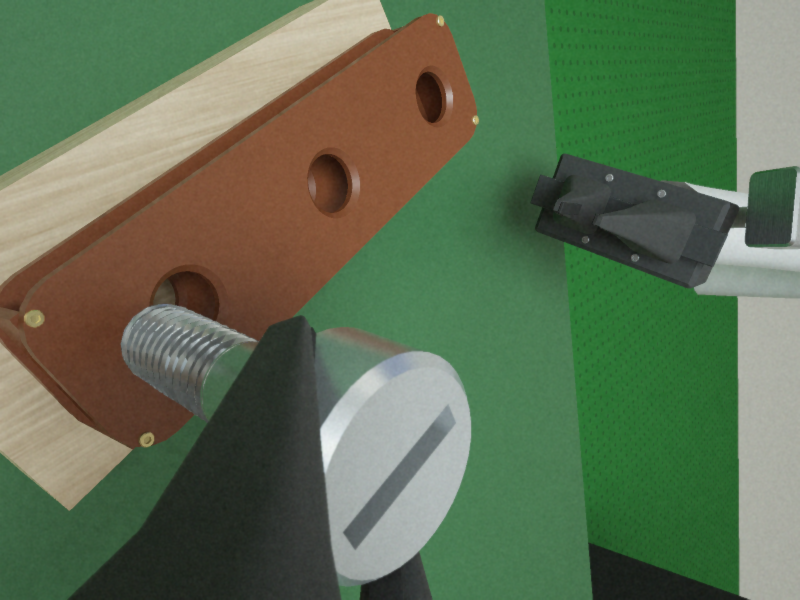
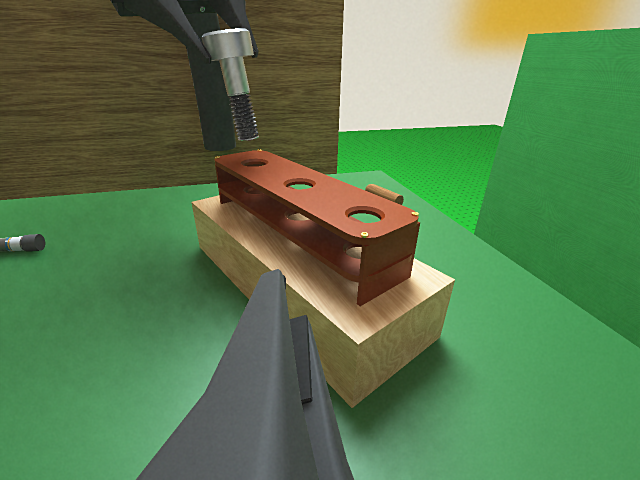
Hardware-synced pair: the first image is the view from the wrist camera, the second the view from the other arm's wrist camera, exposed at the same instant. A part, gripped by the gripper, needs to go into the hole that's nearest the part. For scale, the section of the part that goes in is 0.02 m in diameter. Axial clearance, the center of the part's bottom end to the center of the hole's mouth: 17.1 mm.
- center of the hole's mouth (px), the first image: (191, 306)
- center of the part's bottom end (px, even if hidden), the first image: (159, 340)
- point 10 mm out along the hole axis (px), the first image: (209, 309)
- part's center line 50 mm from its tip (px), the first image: (276, 404)
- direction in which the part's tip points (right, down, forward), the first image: [-0.72, -0.20, 0.66]
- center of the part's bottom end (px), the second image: (248, 138)
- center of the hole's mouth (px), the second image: (254, 162)
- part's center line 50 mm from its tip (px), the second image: (235, 78)
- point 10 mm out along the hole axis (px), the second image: (253, 151)
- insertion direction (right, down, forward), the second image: [-0.01, 0.88, 0.48]
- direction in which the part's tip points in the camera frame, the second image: [0.12, 0.87, 0.47]
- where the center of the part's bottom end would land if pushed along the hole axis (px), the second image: (250, 157)
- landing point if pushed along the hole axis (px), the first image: (130, 333)
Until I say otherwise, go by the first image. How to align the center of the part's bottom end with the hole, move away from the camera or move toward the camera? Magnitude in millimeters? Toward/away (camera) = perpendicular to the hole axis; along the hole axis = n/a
away, 16 mm
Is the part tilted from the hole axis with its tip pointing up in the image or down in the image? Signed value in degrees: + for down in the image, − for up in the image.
-7.9
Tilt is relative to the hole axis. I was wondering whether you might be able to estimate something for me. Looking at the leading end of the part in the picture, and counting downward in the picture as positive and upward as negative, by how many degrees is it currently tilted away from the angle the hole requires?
-7.9°
